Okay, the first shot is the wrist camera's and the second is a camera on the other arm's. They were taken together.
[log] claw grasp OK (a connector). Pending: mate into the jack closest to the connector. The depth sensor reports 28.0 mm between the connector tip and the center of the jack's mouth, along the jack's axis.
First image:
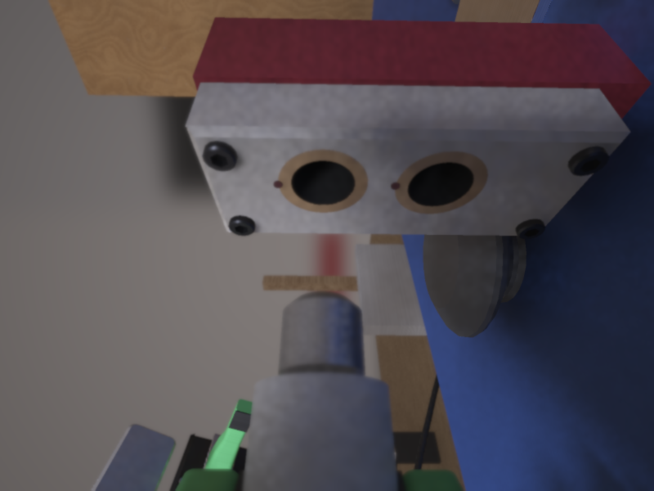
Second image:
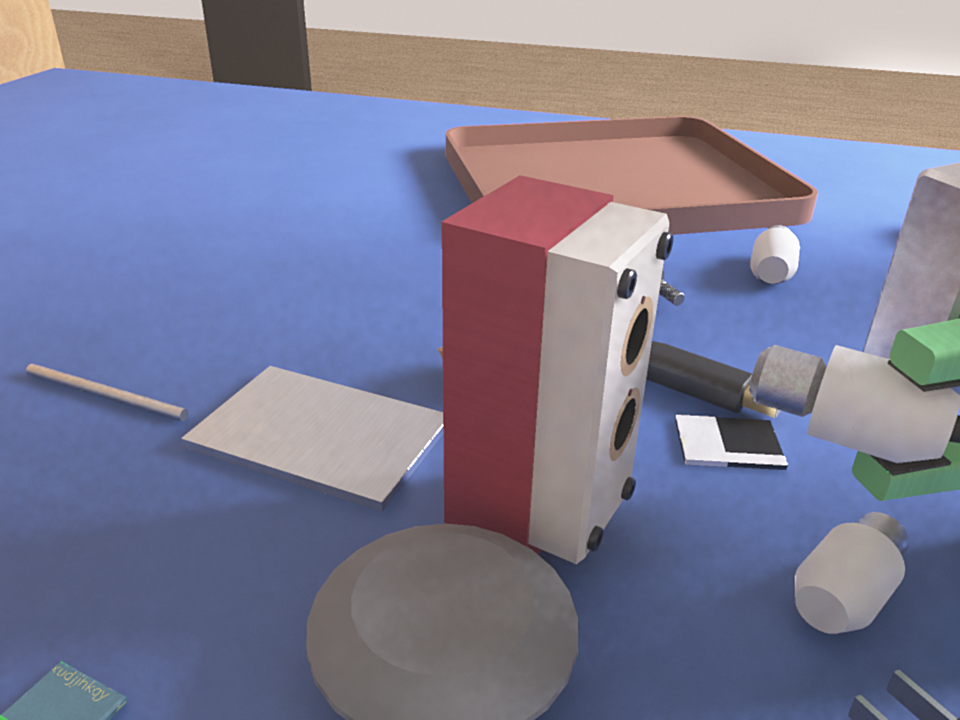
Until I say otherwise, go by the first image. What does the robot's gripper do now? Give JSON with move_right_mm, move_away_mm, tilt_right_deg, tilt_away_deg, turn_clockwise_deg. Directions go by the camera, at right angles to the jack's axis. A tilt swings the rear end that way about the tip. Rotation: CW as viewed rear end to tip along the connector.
{"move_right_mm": -0.2, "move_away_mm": 0.0, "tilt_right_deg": 0, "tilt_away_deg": 0, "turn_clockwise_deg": 0}
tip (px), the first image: [322, 303]
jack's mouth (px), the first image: [323, 184]
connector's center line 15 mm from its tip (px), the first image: [321, 395]
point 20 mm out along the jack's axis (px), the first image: [322, 263]
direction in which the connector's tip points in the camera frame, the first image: [0.00, -0.84, 0.55]
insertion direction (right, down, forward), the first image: [0.00, -0.84, 0.55]
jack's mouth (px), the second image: [637, 336]
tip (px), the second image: [756, 371]
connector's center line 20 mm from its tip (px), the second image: [851, 398]
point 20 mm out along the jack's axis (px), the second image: [720, 360]
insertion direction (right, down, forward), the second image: [-0.86, -0.28, 0.42]
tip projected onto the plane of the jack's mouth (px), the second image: [637, 337]
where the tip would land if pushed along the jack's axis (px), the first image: [323, 184]
